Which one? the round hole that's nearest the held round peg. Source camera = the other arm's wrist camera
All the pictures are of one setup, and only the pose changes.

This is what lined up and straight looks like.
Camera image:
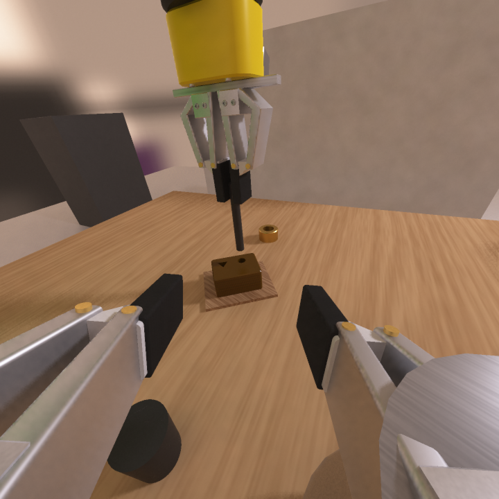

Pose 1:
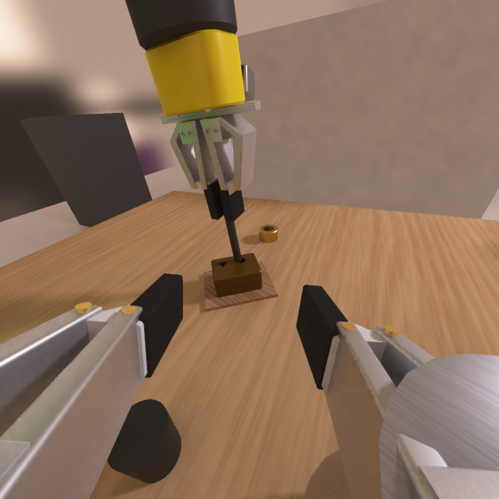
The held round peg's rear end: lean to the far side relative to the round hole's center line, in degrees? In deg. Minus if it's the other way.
-2.0
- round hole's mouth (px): (241, 260)

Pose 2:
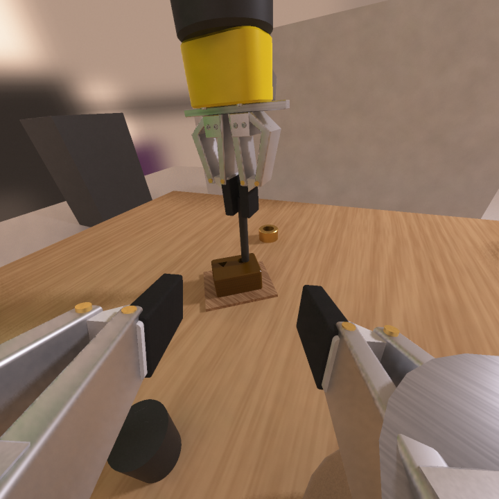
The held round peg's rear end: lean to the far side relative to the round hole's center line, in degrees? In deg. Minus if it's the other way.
2.3
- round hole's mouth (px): (241, 260)

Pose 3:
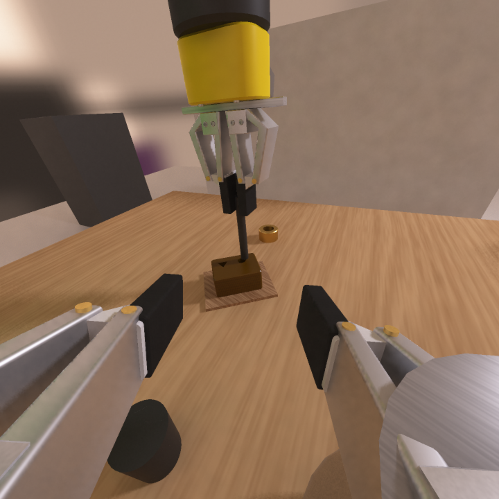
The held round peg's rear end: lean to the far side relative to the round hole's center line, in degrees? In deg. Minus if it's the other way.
-0.1
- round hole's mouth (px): (241, 260)

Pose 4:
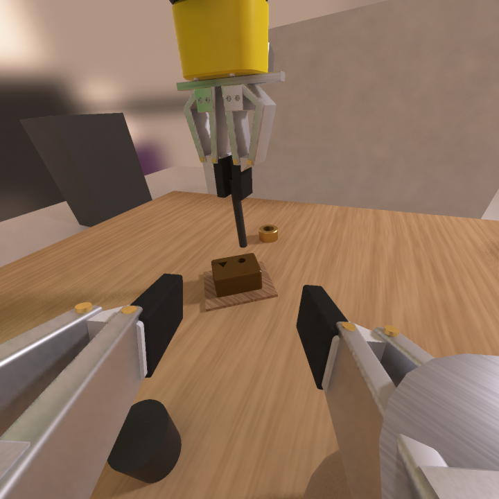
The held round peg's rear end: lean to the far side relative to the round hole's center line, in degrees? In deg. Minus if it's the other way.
1.5
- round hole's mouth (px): (241, 260)

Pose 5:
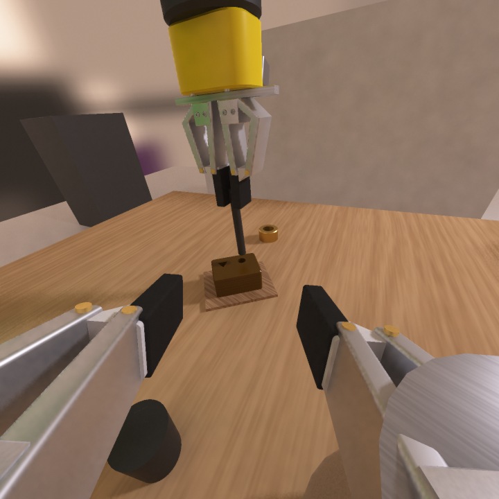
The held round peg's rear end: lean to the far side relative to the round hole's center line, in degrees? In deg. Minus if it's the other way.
2.9
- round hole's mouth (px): (241, 260)

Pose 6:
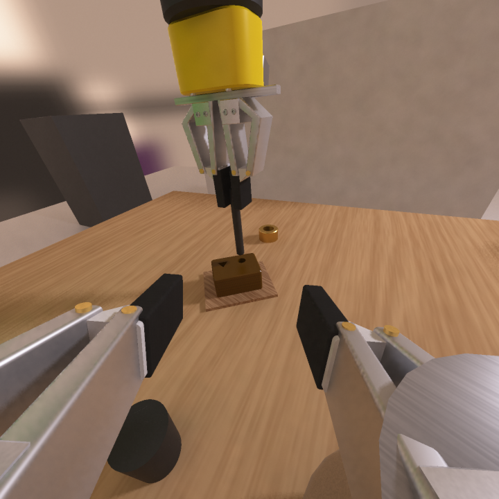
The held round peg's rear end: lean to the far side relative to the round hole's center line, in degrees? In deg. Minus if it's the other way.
0.0
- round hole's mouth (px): (241, 260)
